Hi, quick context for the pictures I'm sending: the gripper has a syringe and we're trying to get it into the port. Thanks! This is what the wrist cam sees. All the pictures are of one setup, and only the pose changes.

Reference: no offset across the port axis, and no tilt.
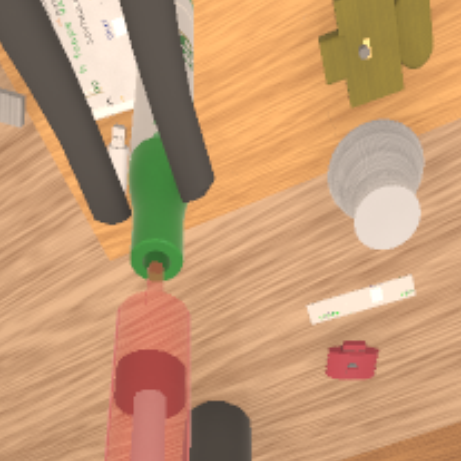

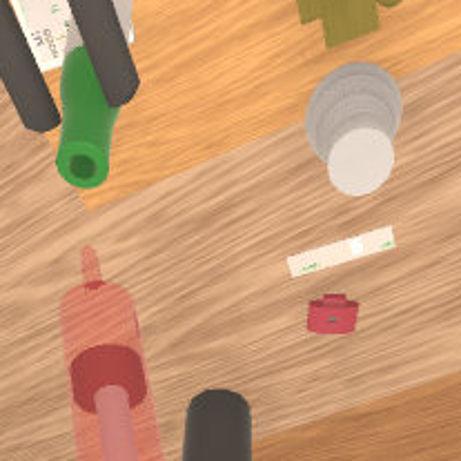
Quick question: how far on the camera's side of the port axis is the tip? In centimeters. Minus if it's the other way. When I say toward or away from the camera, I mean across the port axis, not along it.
-0.11
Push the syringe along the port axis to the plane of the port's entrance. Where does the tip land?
[96, 175]

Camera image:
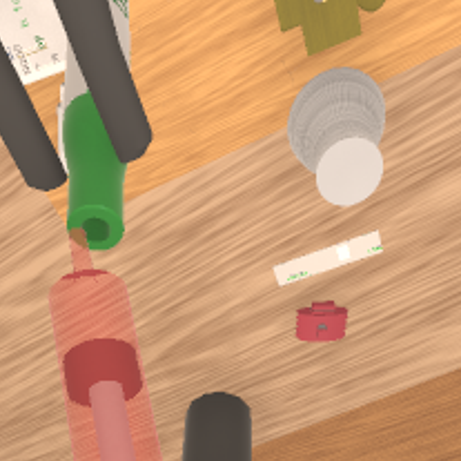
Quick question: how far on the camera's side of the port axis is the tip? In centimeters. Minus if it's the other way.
+0.12
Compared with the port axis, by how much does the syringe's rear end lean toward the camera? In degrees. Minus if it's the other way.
-6
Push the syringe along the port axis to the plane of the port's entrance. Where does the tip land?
[77, 223]

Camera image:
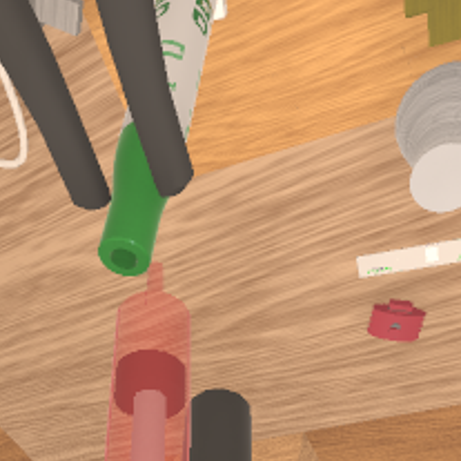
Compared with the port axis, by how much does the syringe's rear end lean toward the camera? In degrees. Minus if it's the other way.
+9
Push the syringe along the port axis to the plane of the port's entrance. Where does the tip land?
[157, 263]

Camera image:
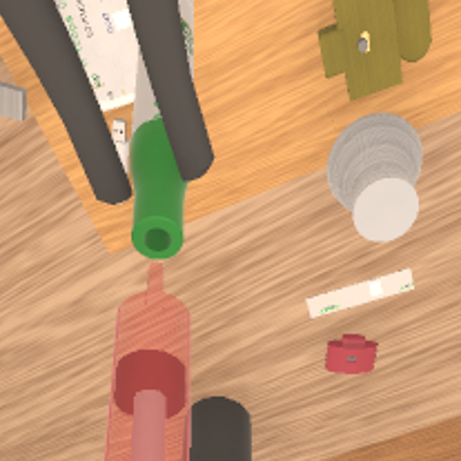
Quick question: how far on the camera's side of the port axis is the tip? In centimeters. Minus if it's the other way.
-0.04
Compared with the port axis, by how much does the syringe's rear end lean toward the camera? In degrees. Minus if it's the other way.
0
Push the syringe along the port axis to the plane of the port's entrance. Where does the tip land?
[157, 241]

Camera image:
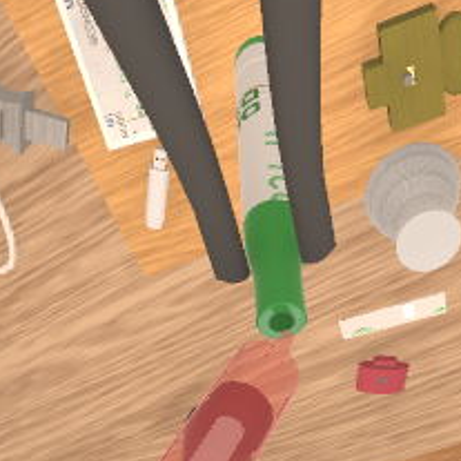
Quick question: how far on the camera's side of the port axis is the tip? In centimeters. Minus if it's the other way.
-0.20
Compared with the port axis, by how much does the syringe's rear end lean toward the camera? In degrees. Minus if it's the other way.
+18
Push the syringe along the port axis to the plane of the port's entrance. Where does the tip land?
[287, 328]

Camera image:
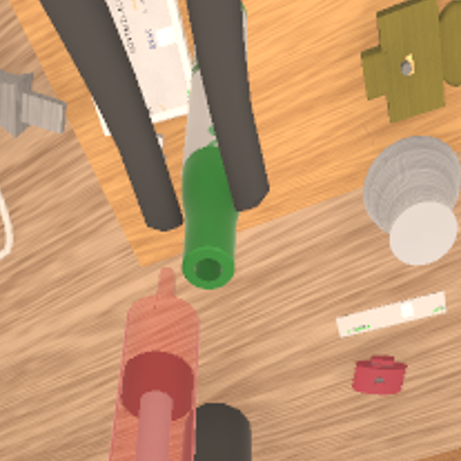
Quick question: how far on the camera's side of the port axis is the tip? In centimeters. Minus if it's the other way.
-0.11
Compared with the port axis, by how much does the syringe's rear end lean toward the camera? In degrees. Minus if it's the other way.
+1
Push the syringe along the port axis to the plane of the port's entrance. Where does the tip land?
[167, 270]

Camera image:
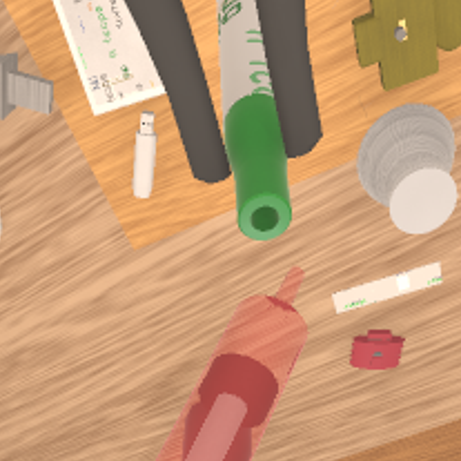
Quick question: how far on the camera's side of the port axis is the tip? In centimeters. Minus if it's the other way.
-0.47
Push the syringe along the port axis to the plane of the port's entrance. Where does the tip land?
[292, 233]
